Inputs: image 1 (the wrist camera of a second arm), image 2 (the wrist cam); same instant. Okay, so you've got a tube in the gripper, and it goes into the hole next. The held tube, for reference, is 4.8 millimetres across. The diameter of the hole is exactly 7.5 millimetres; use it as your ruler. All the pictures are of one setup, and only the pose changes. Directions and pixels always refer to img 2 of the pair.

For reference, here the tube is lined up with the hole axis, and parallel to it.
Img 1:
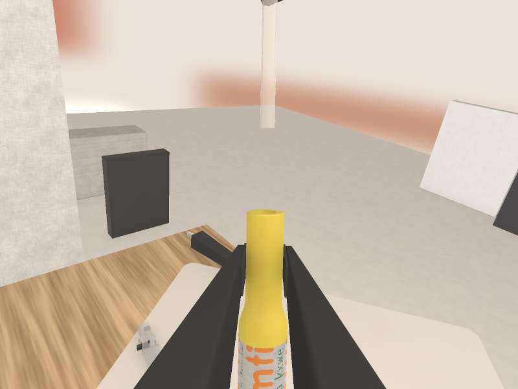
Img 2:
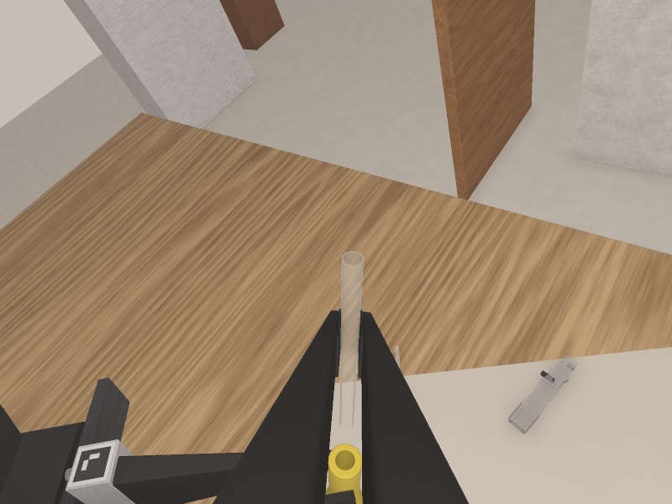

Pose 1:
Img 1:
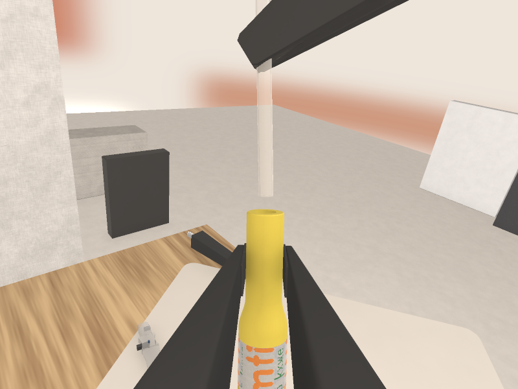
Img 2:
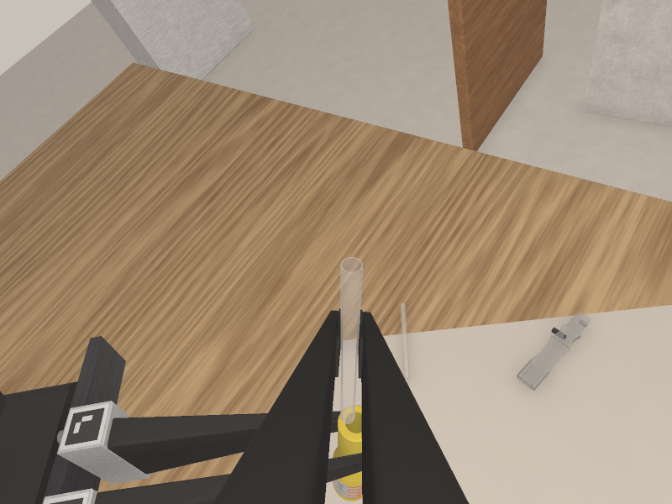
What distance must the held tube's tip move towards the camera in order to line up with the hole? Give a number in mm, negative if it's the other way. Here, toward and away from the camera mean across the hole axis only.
-0.7
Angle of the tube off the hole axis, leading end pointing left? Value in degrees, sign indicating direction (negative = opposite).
0
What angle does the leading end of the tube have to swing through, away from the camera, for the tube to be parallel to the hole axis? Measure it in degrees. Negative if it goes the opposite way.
2
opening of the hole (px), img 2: (356, 422)
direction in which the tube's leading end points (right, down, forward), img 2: [0.01, 0.71, 0.71]
